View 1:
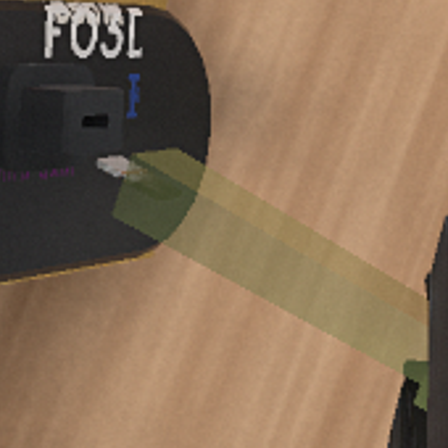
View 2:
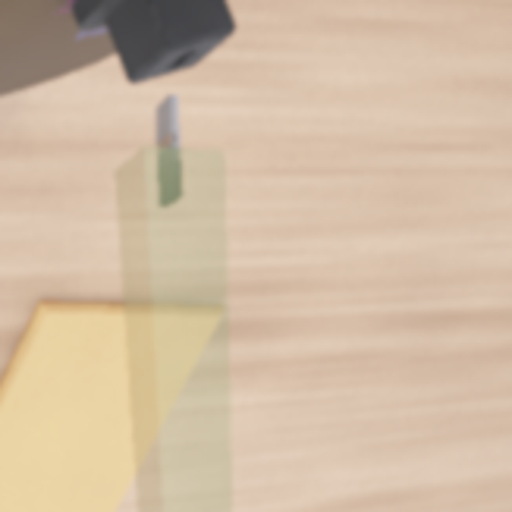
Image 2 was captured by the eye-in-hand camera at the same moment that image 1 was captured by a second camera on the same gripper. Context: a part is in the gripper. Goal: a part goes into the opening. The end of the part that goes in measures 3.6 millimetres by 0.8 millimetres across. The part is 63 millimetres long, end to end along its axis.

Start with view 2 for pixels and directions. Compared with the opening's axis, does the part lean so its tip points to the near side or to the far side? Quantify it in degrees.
Far side, 9 degrees
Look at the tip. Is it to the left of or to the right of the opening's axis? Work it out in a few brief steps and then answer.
Tip at (166, 101), opening at (183, 59)
Gap along the axis ≈ 2.9 mm
Pushed straight in, it lands at (152, 63)
Its miss has a component of 30.4 px left
Scale that way ≈ 13.73 px/mm
Offset = 30.4 / 13.73 = 2.2 mm
=> Left
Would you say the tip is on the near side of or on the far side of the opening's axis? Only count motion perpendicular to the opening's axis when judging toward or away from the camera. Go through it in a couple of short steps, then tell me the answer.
View 2: tip at (166, 101), opening at (183, 59)
View 1: tip at (108, 160), opening at (96, 122)
Let g be the gap along the axis, d the offset away from view 2's camera, and s the offset to the right in view 2
s ≈ -2.2 mm
In view 2 it looks 2.4 mm out along the axis: 0.98 g + 0.17 d = 2.4
In view 1 it looks 3.4 mm across the axis (down is positive): -0.52 d - 0.85 s = 3.4
Solving: g = 3.0 mm, d = -2.9 mm
=> Near side
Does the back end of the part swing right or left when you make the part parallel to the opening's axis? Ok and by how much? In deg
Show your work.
Tip at (166, 101)
20 mm back along its center line: (178, 375)
If it were straight, that would be at (265, 361)
The difference has a component of 84.7 px left
At about 14.18 px/mm, that's 84.7 / 14.18 = 6.0 mm
Its back end leans asin(6.0 / 20) = 17° that way, so its tip points right
=> Right, 17 degrees
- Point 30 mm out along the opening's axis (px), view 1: (376, 150)
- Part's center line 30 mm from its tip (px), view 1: (370, 310)
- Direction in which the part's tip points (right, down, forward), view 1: [-0.81, -0.39, 0.44]
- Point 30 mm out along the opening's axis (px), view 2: (329, 443)
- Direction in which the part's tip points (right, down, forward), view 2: [-0.04, -0.97, 0.23]
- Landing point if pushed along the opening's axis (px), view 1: (83, 157)
